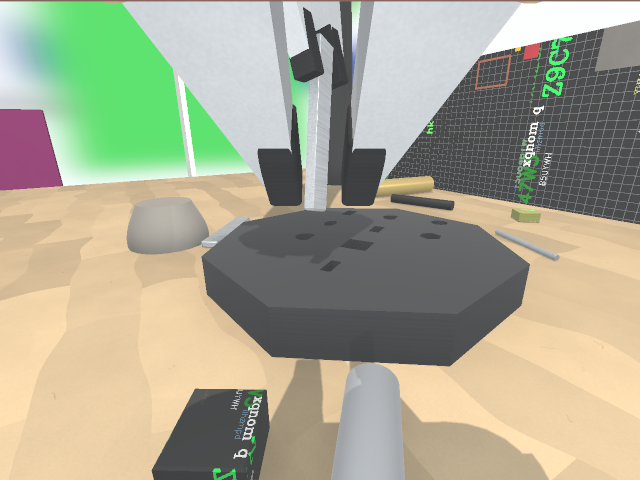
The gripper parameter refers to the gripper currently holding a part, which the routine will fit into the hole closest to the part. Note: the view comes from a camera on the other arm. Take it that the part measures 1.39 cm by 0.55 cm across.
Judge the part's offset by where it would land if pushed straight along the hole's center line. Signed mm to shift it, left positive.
-7.6 mm

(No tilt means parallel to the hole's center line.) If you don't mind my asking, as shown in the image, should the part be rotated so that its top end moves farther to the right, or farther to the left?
Its top end should move 3° farther to the left.

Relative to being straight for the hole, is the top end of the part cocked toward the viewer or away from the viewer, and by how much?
Away from the viewer, 16°

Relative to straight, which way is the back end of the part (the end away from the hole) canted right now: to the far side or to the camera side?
Far side

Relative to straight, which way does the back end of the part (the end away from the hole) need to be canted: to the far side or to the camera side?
Camera side

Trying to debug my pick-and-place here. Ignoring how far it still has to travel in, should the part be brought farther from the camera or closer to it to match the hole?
Closer

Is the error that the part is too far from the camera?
Yes

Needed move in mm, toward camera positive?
4.1 mm
